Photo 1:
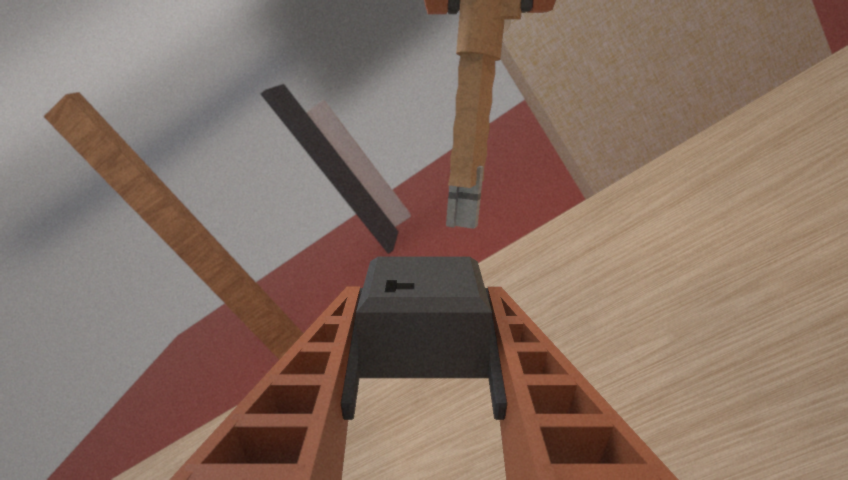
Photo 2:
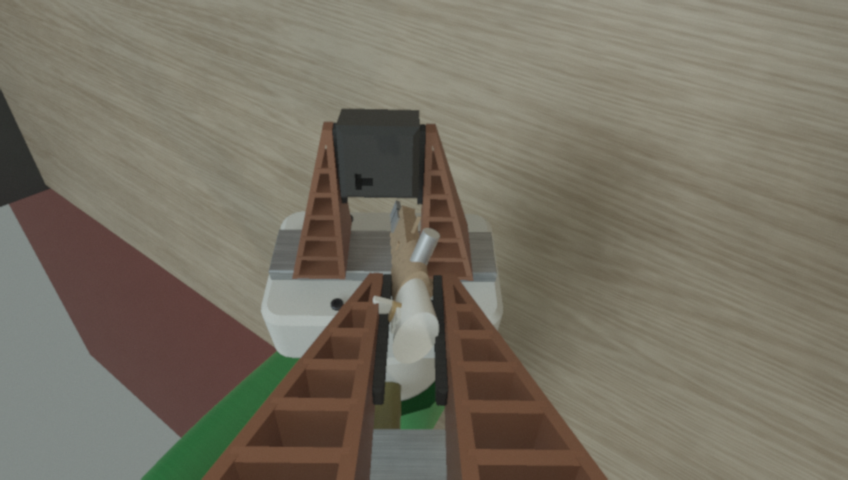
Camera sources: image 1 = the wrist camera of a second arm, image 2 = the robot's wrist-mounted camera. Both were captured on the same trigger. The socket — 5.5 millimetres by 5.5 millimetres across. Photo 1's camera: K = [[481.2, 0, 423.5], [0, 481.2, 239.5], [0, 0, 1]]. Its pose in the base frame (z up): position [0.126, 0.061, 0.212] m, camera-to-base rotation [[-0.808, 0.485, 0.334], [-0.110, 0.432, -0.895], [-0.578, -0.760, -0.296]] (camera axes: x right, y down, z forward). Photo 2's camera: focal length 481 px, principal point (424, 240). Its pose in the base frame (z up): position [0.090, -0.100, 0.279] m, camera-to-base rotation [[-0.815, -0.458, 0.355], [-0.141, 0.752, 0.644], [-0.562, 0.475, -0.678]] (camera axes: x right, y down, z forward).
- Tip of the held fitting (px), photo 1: (462, 225)
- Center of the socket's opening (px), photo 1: (400, 286)
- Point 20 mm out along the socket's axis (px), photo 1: (398, 183)
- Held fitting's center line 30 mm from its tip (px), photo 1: (480, 45)
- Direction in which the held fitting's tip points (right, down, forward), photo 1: [-0.07, 0.96, 0.27]
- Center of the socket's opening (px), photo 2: (364, 181)
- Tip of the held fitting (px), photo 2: (400, 209)
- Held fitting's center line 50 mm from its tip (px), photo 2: (413, 325)
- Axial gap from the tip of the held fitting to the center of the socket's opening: 0.0127 m
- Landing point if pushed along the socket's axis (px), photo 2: (401, 188)
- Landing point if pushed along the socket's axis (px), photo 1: (461, 290)

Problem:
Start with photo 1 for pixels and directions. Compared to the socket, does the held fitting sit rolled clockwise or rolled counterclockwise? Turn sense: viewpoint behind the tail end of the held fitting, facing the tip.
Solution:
Clockwise

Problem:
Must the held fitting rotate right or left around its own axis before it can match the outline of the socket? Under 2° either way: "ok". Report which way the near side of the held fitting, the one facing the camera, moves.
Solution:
Right

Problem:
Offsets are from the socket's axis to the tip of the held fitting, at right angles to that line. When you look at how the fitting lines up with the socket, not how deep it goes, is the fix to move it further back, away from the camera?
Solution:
Yes

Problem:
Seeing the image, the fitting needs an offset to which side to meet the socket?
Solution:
The left

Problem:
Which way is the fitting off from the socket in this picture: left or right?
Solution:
right

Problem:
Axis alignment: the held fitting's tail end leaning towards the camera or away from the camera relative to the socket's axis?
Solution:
Away

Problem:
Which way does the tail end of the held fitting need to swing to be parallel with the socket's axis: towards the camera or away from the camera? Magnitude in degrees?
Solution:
Towards, 4°

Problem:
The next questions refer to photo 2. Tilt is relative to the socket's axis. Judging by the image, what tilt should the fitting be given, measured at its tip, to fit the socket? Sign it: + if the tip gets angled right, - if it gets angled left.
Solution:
4°
